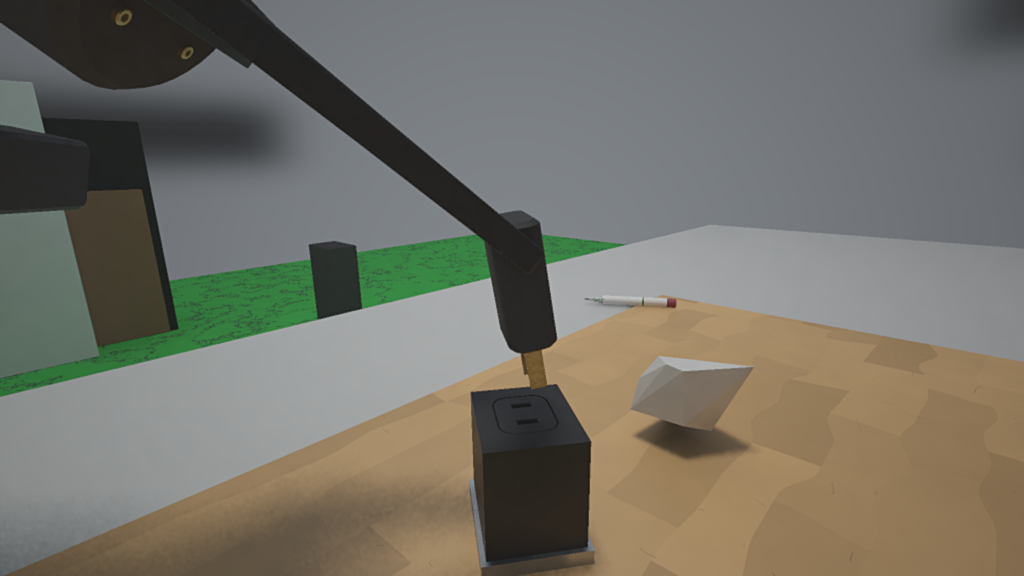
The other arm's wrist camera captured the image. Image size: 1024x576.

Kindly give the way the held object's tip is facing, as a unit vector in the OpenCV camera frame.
[0.16, 0.94, 0.29]
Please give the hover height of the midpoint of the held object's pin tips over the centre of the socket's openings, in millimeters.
13.8 mm
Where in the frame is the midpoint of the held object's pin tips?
(535, 380)
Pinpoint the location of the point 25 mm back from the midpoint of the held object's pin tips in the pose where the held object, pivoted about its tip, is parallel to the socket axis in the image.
(535, 318)
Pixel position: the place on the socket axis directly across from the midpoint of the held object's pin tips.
(523, 380)
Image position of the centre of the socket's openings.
(524, 413)
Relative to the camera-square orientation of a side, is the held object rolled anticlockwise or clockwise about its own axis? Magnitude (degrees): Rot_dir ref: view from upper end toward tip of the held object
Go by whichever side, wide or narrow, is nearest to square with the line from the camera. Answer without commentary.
Anticlockwise, 8°
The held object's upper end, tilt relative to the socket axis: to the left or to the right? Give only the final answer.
Left
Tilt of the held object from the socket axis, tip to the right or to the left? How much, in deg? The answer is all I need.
Right, 9°
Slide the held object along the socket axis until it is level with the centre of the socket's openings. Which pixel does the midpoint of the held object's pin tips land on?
(535, 412)
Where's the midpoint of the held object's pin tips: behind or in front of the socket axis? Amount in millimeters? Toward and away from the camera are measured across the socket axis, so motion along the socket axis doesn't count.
Behind, 0.8 mm
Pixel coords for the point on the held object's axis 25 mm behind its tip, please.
(525, 320)
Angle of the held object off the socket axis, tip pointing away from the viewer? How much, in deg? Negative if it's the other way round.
3
